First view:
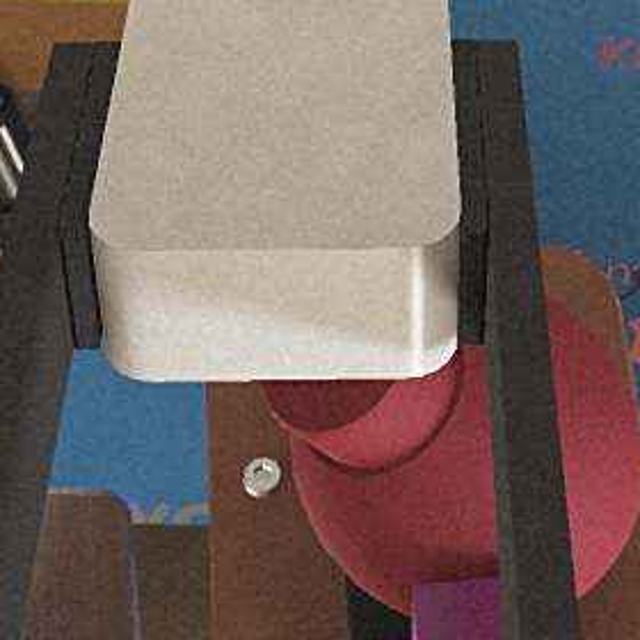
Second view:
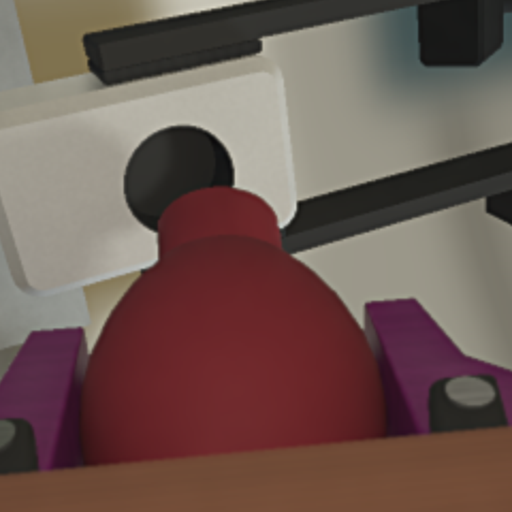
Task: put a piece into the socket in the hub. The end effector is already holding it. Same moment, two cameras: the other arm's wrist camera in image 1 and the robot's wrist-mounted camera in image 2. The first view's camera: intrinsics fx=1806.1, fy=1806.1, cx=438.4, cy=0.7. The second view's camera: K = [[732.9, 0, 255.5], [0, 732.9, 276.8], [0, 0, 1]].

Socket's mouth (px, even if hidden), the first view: (303, 234)
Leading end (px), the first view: (333, 349)
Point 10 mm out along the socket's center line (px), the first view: (306, 315)
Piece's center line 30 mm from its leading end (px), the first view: (477, 454)
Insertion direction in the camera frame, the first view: [0.01, -0.82, -0.57]
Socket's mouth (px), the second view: (180, 182)
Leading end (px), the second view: (217, 224)
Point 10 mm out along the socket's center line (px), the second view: (200, 202)
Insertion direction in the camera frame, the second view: [-0.37, -0.39, 0.84]
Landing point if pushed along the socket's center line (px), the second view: (189, 195)
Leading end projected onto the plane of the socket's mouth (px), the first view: (330, 242)

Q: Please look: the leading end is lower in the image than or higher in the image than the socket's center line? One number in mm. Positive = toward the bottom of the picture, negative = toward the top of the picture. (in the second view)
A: +2

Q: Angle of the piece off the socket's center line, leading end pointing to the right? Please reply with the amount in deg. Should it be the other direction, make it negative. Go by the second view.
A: +12.7

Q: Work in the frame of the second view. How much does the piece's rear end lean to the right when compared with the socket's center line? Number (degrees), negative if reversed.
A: -12.7

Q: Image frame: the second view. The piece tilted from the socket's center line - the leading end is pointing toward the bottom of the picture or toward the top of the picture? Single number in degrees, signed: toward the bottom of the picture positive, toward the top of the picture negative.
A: -31.6

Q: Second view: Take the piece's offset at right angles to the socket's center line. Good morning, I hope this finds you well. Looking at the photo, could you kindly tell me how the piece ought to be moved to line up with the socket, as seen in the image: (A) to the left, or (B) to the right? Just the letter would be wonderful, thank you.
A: A

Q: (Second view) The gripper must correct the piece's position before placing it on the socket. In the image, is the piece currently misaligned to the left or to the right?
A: To the right

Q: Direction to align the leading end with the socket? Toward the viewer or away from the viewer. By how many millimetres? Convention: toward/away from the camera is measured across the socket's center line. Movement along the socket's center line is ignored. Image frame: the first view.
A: Away, 1 mm
